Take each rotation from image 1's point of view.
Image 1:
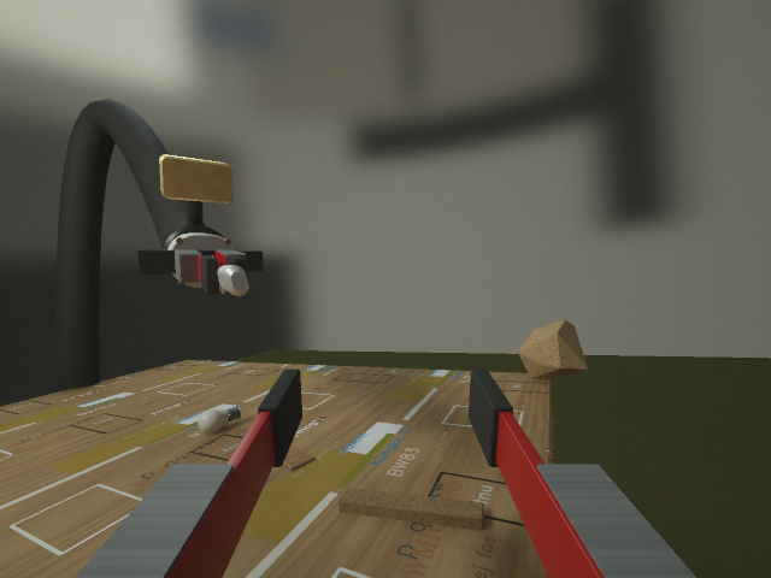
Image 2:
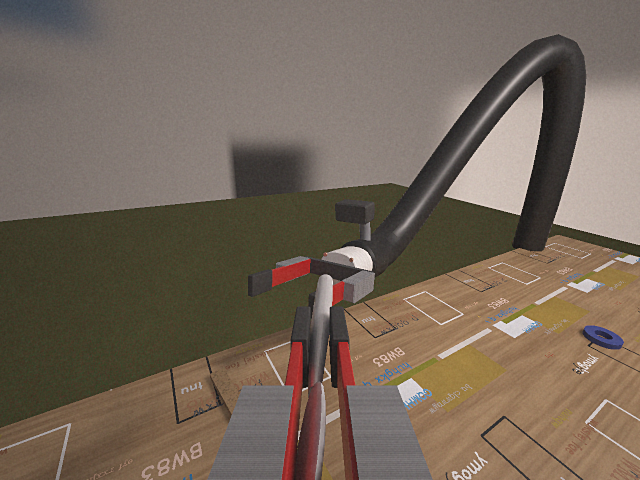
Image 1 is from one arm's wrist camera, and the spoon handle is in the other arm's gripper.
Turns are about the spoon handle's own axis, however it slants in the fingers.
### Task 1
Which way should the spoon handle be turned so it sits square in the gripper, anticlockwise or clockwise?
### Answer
Clockwise
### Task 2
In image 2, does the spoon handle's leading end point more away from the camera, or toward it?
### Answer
Away
